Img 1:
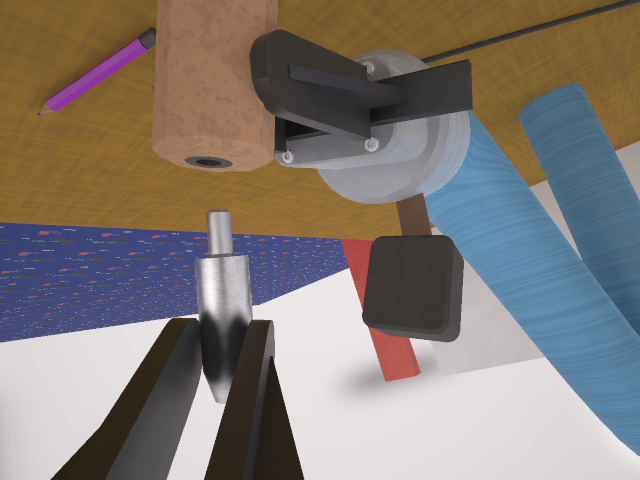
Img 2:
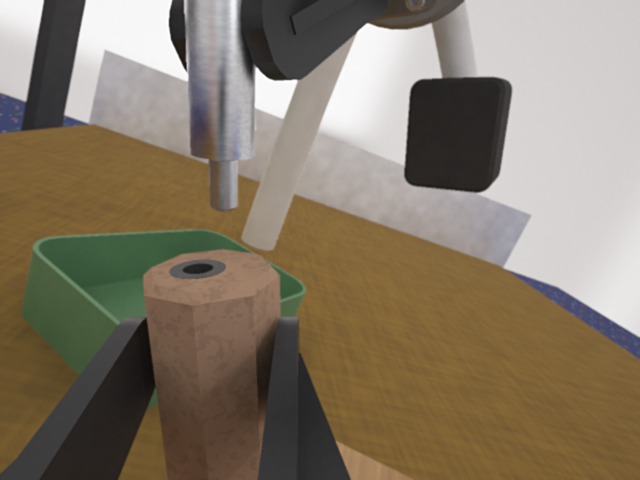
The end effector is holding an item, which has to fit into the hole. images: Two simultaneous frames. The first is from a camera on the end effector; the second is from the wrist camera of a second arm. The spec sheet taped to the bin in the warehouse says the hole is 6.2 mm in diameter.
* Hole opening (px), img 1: (209, 162)
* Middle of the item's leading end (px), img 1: (217, 209)
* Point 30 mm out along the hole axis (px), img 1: (204, 286)
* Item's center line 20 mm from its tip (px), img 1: (224, 296)
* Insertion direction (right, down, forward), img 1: [0.02, -1.00, 0.05]
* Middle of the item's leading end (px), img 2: (223, 208)
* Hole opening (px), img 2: (198, 268)
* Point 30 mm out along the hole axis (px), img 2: (185, 116)
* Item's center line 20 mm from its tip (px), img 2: (222, 105)
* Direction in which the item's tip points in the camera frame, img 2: [-0.07, 0.93, 0.37]
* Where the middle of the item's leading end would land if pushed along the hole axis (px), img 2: (227, 265)
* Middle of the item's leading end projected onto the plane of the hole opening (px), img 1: (219, 157)
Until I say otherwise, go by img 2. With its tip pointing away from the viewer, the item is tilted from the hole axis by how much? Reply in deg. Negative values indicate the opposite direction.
+5.8
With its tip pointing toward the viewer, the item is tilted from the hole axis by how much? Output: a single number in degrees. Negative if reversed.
-5.8
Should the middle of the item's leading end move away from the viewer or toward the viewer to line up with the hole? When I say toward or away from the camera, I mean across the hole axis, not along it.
Toward
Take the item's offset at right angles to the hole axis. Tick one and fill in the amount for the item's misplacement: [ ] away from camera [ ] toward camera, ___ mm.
Away from camera, 0.7 mm
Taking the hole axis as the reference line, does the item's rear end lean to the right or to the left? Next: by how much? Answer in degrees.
2.6 degrees right
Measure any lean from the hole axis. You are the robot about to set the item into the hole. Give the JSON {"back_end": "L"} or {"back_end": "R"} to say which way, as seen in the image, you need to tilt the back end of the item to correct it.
{"back_end": "L"}
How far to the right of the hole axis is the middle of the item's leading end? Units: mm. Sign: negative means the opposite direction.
+6.0
